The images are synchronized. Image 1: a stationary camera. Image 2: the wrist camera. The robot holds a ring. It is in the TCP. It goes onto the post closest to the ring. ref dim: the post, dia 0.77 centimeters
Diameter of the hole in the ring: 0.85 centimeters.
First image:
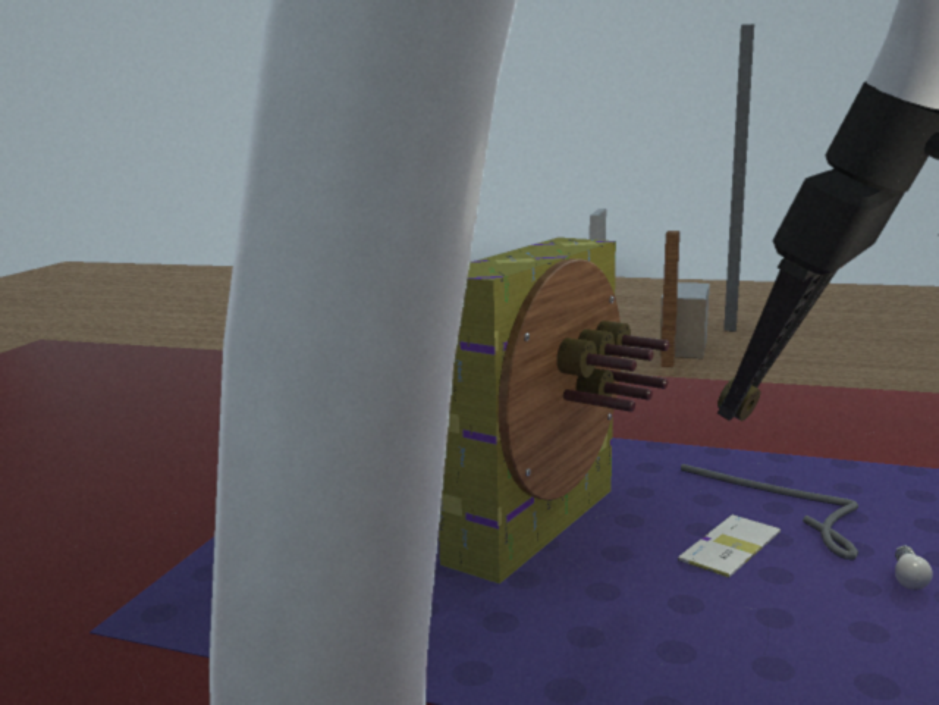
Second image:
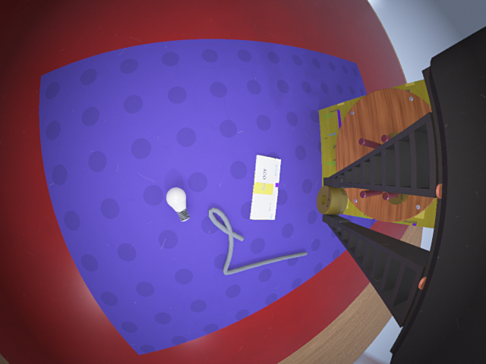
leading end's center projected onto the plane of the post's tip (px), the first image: (668, 383)

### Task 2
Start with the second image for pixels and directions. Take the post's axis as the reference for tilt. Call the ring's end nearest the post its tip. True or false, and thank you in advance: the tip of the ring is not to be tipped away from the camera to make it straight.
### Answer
False

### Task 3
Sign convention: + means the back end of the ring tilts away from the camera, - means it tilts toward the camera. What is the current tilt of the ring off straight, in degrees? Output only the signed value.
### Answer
+15.7
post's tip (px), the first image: (666, 384)

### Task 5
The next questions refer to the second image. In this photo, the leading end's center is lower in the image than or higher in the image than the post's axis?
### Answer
lower

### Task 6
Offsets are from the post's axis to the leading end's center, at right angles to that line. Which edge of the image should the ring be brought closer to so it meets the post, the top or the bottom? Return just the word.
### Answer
top
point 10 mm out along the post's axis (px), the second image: (357, 195)
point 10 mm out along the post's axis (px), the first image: (680, 386)
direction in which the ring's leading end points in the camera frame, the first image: [-0.70, -0.46, 0.54]

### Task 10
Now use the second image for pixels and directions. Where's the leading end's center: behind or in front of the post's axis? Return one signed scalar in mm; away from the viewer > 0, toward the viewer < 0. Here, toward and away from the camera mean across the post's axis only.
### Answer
1.2
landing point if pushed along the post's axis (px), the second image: (361, 197)
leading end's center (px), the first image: (727, 392)
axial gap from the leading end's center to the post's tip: 42.4 mm
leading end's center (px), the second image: (339, 201)
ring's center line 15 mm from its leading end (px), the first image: (746, 403)

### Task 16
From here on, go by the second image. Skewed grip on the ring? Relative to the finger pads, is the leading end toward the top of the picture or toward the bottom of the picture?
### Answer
down

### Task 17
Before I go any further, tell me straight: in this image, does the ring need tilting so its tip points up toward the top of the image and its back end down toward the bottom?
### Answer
Yes

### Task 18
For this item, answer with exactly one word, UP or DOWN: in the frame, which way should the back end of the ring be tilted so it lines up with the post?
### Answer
DOWN
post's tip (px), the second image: (362, 194)
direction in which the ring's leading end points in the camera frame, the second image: [0.98, 0.14, 0.12]
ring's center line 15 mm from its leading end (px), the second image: (326, 200)

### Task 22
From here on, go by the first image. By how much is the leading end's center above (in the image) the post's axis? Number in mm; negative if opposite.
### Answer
0.5
